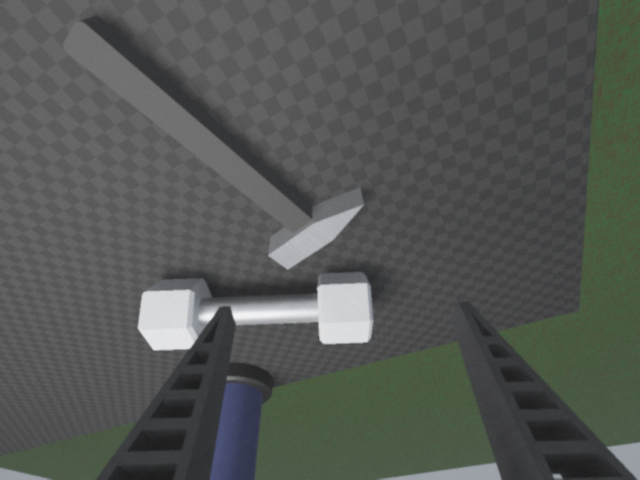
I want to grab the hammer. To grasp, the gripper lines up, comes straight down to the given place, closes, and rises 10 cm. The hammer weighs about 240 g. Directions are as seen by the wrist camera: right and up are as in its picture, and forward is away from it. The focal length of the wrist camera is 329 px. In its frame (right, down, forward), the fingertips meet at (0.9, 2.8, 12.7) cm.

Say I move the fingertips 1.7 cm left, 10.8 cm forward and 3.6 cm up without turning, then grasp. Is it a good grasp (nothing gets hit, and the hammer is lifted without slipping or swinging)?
Yes.

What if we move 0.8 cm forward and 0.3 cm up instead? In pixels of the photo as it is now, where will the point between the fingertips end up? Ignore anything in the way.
(342, 301)

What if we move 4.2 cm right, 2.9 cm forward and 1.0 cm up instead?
(429, 278)

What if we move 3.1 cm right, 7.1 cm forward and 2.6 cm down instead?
(387, 329)

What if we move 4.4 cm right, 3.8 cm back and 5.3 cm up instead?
(516, 147)

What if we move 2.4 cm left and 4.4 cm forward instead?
(292, 293)

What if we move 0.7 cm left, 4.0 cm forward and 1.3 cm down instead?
(324, 321)

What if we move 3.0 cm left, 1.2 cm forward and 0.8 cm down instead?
(271, 324)

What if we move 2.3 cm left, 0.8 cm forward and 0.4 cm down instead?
(285, 318)
